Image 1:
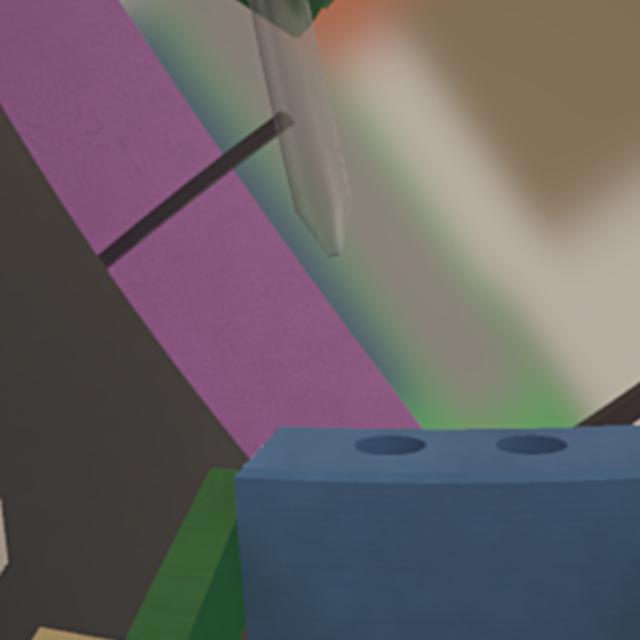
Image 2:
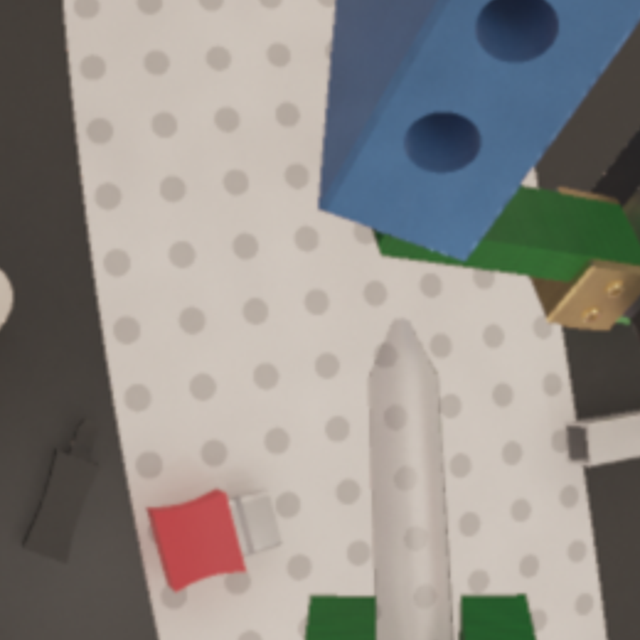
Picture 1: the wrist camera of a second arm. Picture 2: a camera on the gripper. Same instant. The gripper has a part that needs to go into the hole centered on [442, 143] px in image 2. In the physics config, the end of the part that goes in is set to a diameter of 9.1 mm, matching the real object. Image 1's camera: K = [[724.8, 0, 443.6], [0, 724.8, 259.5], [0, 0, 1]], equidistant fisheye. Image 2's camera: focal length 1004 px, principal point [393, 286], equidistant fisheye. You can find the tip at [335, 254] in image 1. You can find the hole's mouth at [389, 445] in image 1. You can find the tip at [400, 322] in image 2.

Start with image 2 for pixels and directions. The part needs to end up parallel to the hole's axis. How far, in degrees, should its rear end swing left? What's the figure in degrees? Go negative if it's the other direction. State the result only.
1
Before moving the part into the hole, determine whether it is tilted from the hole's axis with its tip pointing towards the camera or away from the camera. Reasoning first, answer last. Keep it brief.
Tip at [400, 322]
30 mm back along its center line: [410, 543]
If it were straight, that would be at [402, 518]
The difference has a component of 32.9 px away from the camera
At about 4.33 px/mm, that's 32.9 / 4.33 = 7.6 mm
Its rear end leans asin(7.6 / 30) = 15° that way, so its tip points towards the camera
So: Towards
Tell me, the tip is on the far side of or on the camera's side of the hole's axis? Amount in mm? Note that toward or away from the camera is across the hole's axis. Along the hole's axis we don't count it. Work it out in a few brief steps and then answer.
Image 2: tip at [400, 322], hole at [442, 143]
Image 1: tip at [335, 254], hole at [389, 445]
Let g be the gap along the axis, d the offset away from image 2's camera, and s the offset to the right in image 2
s ≈ -6.8 mm
In image 2 it looks 23.0 mm out along the axis: 0.61 g + 0.79 d + 0.03 s = 23.0
In image 1 it looks 29.8 mm out along the axis: 0.96 g - 0.11 d - 0.25 s = 29.8
Solving: g = 30.0 mm, d = 6.2 mm
So: Far side, 6.2 mm
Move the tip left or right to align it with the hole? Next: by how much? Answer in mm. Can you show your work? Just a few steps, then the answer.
Tip at [400, 322], hole at [442, 143]
Gap along the axis ≈ 30.0 mm
Pushed straight in, it lands at [399, 177]
Its miss has a component of 44.8 px left
Scale that way ≈ 6.62 px/mm
Offset = 44.8 / 6.62 = 6.8 mm
So: Right, 6.8 mm
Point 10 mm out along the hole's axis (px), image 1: [389, 383]
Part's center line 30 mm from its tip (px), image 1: [293, 70]
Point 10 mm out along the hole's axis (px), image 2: [445, 186]
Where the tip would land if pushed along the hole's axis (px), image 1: [338, 439]
